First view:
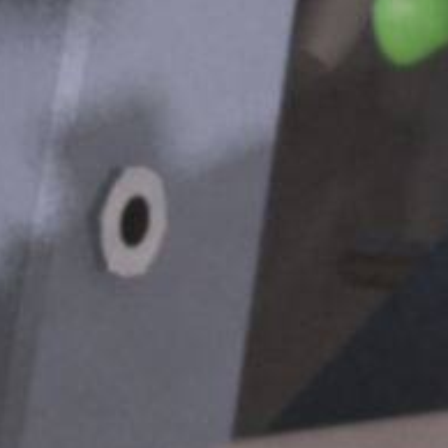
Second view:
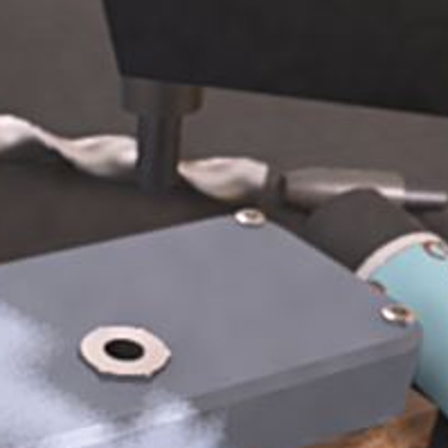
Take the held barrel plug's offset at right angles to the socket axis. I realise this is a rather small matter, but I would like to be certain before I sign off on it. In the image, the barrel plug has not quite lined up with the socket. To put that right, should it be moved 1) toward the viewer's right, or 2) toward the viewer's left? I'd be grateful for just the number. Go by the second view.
2
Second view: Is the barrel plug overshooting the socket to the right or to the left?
right
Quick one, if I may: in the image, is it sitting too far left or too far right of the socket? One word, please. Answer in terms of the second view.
right
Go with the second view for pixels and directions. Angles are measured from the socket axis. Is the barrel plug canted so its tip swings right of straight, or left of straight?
Right
